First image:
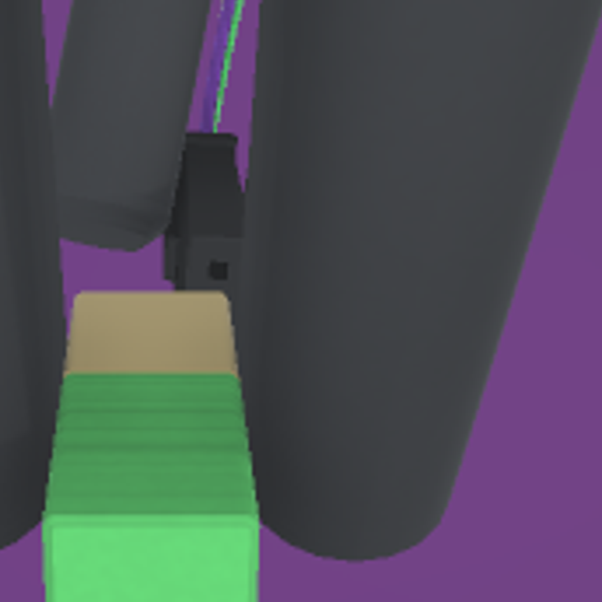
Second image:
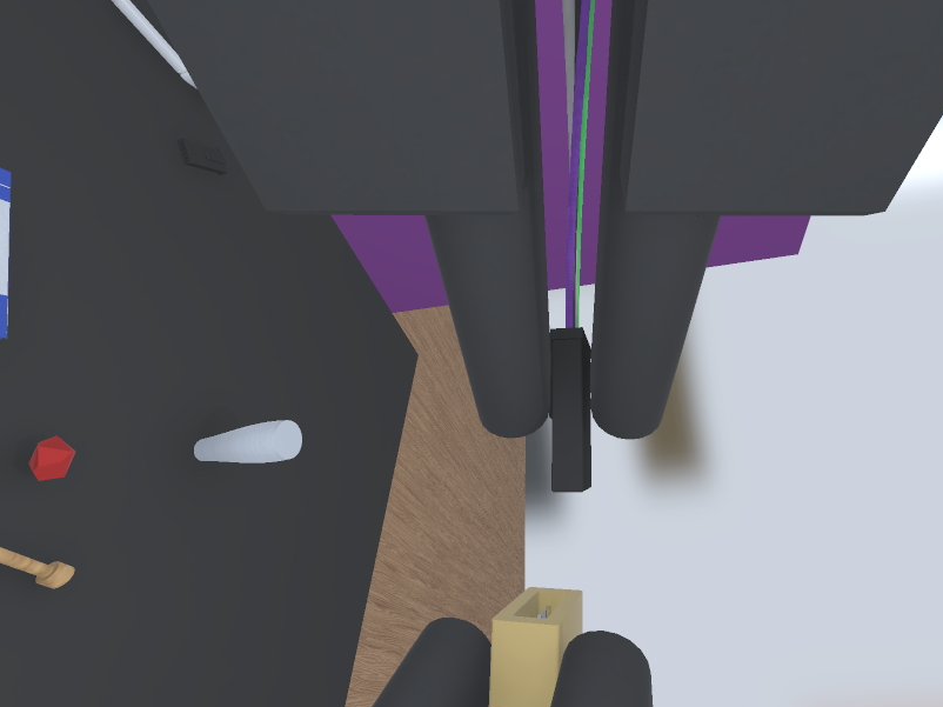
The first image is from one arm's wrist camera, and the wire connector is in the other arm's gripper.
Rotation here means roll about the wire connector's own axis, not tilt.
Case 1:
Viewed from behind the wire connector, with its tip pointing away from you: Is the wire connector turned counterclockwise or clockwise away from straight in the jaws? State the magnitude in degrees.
8° clockwise
